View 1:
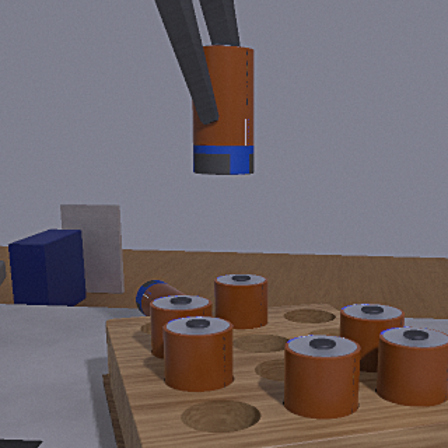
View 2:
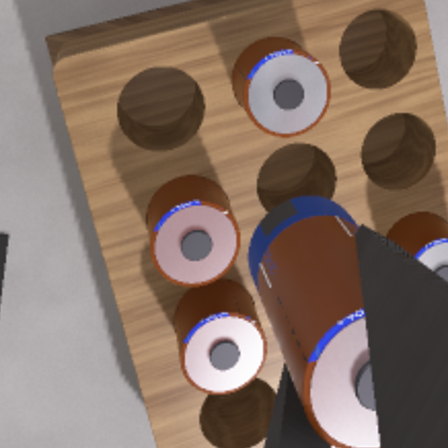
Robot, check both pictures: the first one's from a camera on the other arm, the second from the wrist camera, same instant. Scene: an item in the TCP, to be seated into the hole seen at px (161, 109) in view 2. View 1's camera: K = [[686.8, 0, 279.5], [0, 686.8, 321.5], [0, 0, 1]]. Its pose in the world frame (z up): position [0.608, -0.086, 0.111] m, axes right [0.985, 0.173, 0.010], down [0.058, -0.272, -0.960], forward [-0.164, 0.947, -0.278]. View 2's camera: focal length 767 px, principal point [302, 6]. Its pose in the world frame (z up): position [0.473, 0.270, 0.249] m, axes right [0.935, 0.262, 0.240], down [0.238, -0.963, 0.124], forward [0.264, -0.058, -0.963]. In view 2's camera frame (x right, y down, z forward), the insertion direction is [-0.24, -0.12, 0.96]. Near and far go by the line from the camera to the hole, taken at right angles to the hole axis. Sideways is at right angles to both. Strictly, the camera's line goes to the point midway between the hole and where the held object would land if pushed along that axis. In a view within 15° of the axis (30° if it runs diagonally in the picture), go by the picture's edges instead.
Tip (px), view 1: [223, 173]
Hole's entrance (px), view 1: [168, 327]
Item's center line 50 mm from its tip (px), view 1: [222, 48]
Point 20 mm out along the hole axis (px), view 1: [167, 286]
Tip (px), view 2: [304, 250]
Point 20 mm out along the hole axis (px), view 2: [166, 126]
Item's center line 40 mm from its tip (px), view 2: [360, 347]
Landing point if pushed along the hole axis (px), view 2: [248, 151]
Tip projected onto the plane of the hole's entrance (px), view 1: [225, 336]
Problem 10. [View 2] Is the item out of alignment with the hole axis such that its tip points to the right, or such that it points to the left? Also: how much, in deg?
0°
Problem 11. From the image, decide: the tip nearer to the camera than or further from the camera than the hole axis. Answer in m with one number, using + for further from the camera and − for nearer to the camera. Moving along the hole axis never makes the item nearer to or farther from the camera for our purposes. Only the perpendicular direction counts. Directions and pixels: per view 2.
0.0242
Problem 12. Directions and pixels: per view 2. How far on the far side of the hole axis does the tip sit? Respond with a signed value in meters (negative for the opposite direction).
0.0242
